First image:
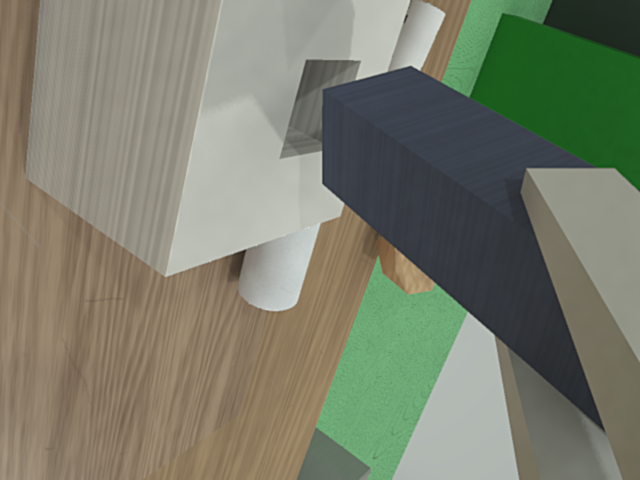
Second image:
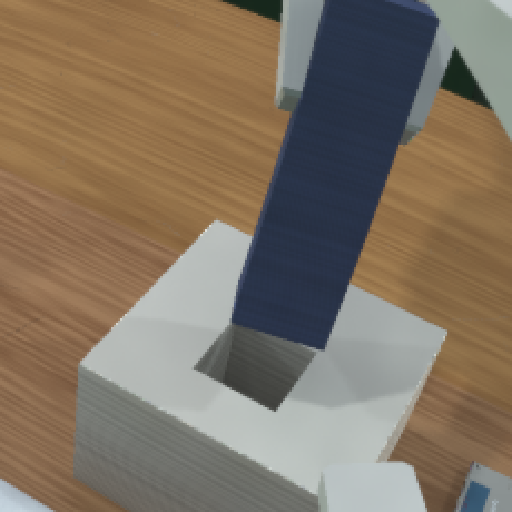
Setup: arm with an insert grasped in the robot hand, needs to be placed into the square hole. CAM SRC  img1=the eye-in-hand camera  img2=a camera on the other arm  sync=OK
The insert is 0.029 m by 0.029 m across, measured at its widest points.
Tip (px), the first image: (365, 125)
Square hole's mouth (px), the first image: (321, 108)
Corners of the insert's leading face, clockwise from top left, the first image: (322, 89), (410, 65), (402, 156), (321, 183)
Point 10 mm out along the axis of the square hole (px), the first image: (348, 120)
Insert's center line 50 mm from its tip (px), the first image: (491, 213)
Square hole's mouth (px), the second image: (256, 360)
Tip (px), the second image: (279, 315)
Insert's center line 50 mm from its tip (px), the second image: (330, 165)
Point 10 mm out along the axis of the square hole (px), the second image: (261, 339)
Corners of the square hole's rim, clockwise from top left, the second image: (238, 313), (316, 353), (275, 412), (192, 368)
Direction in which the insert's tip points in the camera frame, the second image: [-0.22, 0.88, 0.43]
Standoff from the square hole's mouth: 18 mm
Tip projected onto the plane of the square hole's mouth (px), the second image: (268, 355)
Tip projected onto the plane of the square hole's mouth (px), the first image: (314, 101)

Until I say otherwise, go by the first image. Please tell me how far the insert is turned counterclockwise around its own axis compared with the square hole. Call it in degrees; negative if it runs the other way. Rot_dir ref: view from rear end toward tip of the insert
20

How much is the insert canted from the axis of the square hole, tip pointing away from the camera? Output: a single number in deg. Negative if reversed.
19

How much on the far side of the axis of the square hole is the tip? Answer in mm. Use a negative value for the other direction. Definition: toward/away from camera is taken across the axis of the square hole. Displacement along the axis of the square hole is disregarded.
-5

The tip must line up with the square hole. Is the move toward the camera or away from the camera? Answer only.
Away

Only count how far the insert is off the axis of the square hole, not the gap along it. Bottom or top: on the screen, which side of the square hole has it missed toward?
top

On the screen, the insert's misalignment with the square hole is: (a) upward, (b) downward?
(a) upward

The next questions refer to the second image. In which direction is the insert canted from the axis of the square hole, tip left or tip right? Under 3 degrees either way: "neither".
Left

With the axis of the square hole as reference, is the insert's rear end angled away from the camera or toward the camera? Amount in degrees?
Away, 20 degrees
